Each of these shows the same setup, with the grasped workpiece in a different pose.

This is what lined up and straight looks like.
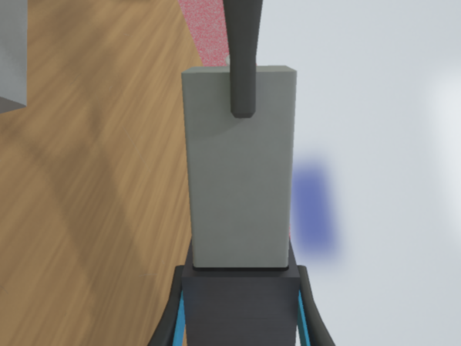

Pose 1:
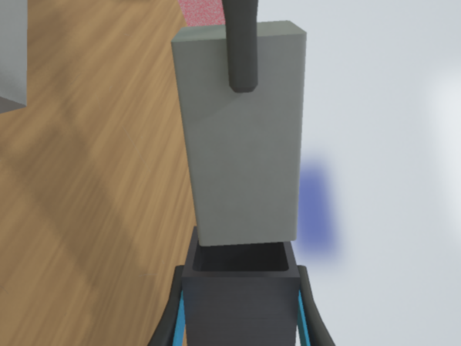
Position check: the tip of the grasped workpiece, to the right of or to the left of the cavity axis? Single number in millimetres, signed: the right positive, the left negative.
2.3
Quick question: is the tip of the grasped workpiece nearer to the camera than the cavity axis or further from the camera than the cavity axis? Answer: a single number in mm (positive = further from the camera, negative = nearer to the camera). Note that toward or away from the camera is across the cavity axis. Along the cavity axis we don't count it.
-0.7
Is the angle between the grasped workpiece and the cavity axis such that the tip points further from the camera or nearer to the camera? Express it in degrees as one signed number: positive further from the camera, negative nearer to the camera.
10
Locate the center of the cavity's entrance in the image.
(240, 248)
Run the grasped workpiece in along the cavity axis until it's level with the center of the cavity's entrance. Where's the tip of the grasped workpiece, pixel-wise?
(245, 249)
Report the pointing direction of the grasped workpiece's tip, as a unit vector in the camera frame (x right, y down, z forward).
[0.06, 0.87, 0.49]

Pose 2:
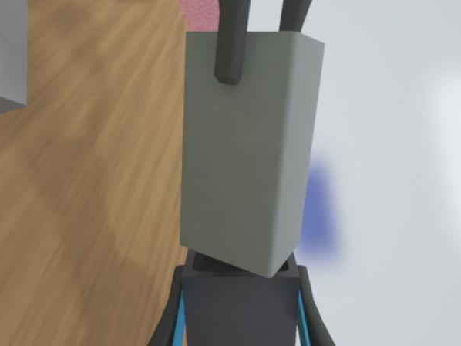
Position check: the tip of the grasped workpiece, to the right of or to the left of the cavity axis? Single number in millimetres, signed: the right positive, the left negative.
0.2
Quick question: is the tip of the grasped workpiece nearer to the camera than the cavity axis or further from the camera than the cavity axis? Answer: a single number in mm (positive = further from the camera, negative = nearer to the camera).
-14.0
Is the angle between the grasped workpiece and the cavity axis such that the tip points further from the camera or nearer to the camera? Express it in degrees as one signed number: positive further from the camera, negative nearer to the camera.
-5
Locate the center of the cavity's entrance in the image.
(240, 248)
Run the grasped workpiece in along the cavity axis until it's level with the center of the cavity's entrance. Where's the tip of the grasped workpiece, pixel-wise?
(241, 269)
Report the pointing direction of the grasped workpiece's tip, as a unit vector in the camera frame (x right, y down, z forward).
[-0.07, 0.97, 0.25]

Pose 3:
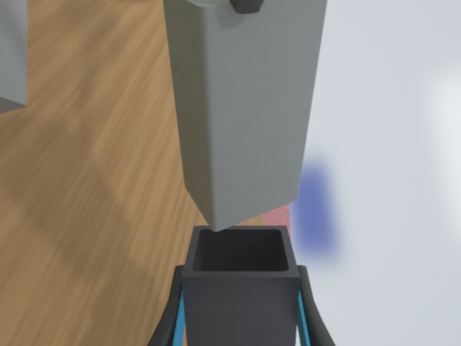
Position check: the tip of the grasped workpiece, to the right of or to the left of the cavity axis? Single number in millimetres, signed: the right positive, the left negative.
0.0
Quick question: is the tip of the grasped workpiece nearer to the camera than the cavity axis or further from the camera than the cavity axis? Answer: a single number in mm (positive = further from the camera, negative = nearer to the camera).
-0.3
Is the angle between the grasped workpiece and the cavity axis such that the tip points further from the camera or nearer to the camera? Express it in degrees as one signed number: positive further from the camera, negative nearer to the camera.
17
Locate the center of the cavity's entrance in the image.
(240, 248)
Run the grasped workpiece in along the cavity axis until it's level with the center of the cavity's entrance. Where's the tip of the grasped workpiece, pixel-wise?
(240, 248)
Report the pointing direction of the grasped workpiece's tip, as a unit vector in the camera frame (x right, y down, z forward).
[0.01, 0.81, 0.59]

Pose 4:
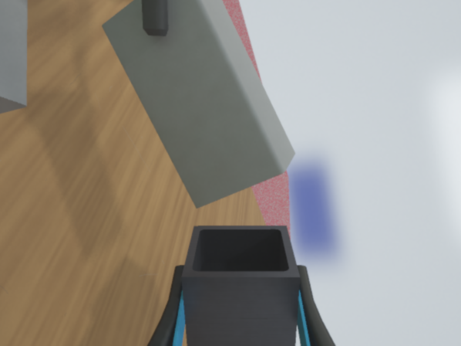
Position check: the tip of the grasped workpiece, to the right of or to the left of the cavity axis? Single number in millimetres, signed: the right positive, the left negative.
3.2
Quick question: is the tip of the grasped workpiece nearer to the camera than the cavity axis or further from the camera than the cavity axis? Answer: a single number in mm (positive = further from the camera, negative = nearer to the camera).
-2.2
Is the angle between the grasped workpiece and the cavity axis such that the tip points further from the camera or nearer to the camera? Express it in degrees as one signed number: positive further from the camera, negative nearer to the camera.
-13
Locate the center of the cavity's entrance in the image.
(240, 248)
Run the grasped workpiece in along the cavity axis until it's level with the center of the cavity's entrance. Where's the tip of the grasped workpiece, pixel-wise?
(247, 251)
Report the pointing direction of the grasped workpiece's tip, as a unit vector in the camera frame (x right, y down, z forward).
[0.45, 0.89, 0.09]
